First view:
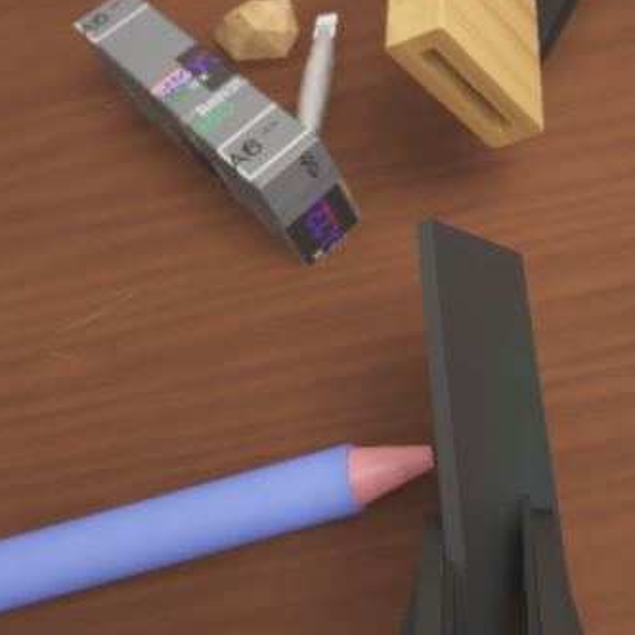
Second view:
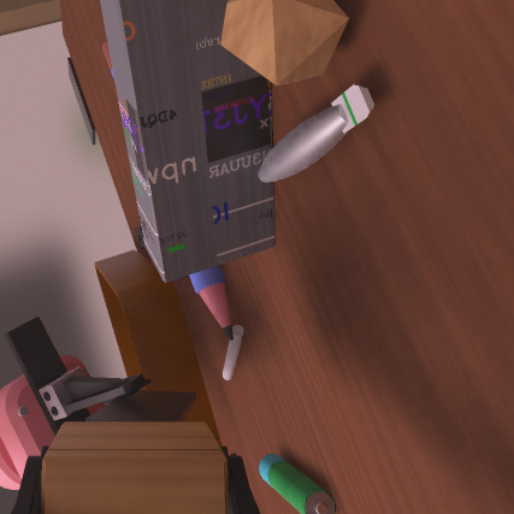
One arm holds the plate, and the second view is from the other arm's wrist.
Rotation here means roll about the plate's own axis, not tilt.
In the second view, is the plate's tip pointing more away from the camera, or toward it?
toward
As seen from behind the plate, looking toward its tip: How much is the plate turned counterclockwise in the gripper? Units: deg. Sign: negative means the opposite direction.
30.0
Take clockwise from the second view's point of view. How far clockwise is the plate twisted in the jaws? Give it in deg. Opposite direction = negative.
30.0
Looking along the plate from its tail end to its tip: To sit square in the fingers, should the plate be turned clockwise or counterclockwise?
clockwise
